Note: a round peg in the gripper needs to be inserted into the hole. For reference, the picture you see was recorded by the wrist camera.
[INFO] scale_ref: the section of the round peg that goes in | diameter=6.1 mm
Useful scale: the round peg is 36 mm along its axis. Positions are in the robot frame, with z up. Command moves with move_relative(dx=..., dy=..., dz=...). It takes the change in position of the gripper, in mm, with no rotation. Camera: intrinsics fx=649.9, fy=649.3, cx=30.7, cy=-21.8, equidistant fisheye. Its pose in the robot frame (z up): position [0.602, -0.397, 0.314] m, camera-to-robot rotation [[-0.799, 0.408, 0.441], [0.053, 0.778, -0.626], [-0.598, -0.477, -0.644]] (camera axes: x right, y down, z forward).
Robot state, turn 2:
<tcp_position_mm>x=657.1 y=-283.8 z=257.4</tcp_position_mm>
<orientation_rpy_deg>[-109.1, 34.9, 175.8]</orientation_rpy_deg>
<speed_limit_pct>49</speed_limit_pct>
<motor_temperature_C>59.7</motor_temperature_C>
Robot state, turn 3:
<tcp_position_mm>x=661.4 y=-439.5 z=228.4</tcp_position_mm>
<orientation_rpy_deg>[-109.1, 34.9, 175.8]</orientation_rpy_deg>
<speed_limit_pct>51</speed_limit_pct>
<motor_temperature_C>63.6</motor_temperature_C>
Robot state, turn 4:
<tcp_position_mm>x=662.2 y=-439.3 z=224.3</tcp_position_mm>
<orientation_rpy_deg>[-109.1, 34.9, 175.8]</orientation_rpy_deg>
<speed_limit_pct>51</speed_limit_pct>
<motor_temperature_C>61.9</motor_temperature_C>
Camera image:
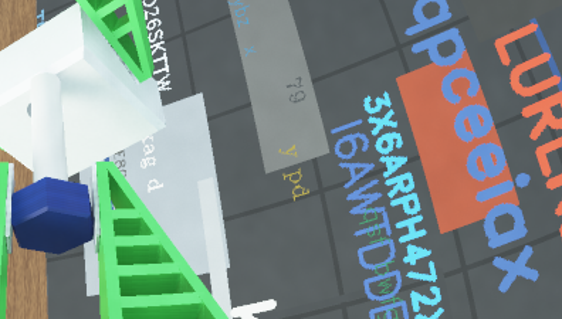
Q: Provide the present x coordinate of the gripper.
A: 662.2 mm

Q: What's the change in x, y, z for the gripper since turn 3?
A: x=0.8 y=0.2 z=-4.1
